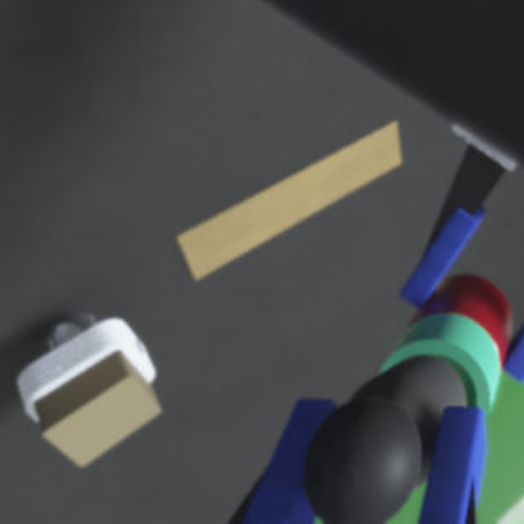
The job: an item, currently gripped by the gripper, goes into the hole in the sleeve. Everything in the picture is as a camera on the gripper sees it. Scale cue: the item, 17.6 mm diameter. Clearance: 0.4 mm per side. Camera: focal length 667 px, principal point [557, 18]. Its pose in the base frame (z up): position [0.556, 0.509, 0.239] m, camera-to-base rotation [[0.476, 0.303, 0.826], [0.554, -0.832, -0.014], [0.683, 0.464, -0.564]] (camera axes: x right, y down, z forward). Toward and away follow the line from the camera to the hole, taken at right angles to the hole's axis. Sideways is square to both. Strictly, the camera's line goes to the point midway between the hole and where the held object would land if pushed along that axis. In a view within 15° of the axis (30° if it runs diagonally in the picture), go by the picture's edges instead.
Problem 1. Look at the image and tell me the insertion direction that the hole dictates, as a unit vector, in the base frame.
[0.85, 0.00, -0.52]
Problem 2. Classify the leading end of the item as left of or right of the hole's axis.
left
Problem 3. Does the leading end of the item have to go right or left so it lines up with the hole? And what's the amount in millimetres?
right, 1.5 mm
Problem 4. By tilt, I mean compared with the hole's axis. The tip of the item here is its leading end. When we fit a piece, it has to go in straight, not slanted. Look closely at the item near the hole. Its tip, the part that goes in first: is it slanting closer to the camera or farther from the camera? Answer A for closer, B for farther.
B
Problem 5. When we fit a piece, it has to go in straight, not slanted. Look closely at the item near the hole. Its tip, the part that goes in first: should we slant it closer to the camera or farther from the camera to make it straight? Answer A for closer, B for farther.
A
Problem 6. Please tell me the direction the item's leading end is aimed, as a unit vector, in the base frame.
[0.89, -0.28, -0.36]
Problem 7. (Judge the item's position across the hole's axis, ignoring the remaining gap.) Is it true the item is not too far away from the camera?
Yes
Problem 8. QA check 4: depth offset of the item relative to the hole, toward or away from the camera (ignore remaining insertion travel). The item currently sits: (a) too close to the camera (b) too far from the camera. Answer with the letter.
a
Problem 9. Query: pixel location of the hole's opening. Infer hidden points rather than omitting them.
[432, 399]
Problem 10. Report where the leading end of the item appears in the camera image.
[420, 405]
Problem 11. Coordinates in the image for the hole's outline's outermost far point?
[413, 440]
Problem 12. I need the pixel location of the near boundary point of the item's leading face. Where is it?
[441, 361]
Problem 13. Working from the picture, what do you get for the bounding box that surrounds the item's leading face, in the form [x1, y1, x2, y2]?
[377, 357, 464, 456]
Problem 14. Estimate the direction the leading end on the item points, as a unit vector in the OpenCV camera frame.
[0.03, 0.33, 0.94]
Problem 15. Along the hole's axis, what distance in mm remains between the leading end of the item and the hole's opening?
8.1 mm
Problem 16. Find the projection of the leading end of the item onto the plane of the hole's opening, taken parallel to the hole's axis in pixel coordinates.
[430, 383]
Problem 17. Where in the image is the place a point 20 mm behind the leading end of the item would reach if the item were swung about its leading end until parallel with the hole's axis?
[388, 476]
